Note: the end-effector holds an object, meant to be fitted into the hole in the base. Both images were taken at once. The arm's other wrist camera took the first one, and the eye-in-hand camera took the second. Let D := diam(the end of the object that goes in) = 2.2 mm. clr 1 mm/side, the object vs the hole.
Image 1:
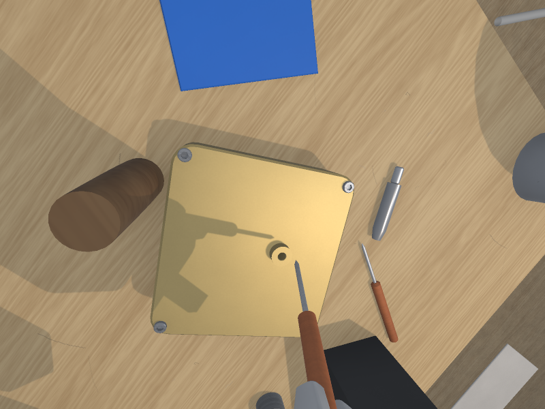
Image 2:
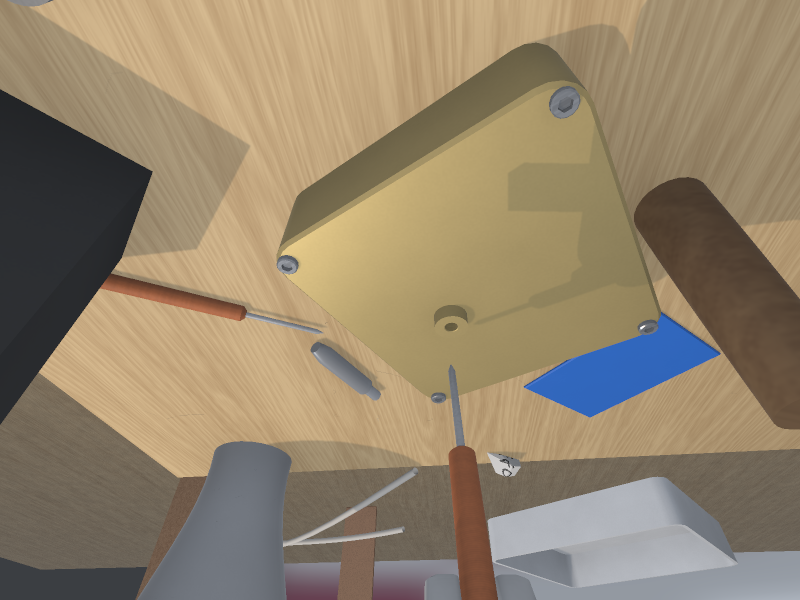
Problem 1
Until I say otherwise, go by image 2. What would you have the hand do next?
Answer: Tilt the object's tail end 15 deg to the far side, pivoting on its leading end. Move the object 1.2 mm right and 4.5 mm to the near side. Then push it straight in.
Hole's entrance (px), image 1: (282, 256)
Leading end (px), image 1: (295, 260)
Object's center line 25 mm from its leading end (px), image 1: (303, 298)
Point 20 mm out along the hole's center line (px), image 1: (293, 274)
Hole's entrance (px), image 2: (451, 327)
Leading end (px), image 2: (450, 364)
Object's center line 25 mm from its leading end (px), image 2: (458, 424)
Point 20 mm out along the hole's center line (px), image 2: (456, 379)
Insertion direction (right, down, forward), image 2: [0.01, -0.73, 0.68]
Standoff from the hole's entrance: 11.5 mm
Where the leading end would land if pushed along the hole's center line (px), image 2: (448, 336)
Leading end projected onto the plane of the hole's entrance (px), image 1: (289, 250)
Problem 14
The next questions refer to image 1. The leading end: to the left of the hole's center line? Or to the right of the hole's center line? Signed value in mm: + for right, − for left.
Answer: 3.7
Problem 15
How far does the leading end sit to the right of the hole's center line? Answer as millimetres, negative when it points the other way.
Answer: 3.7
